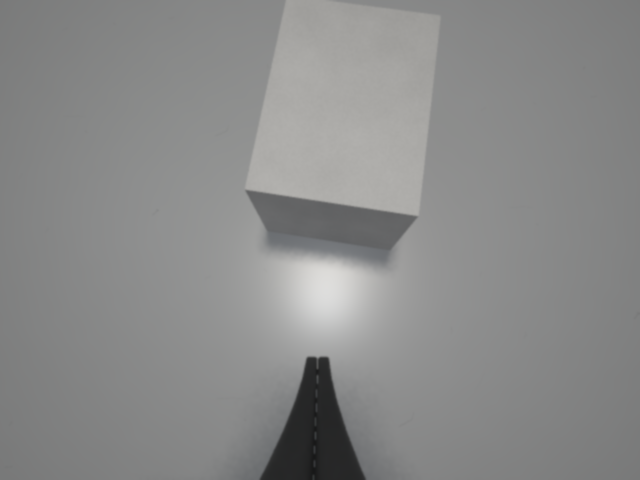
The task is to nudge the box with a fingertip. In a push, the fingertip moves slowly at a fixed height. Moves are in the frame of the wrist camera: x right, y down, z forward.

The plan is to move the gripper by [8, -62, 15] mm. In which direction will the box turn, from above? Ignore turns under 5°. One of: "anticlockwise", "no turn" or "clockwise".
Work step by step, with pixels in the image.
The push goes from [317, 364] to [338, 187].
In the image, it goes mostly up.
The center of mass is at [343, 135]. Projected to the push's height, it's at [345, 117].
The push's line passes through the center of mass.
Pushing up, through the center of mass, slides it with almost no turn.
Answer: no turn
